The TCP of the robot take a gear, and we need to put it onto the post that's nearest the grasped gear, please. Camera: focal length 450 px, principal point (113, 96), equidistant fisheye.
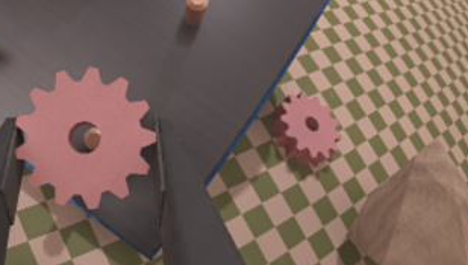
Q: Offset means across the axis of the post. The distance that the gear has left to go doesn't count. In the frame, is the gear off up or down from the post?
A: down
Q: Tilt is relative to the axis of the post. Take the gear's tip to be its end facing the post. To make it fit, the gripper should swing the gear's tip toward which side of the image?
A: Right
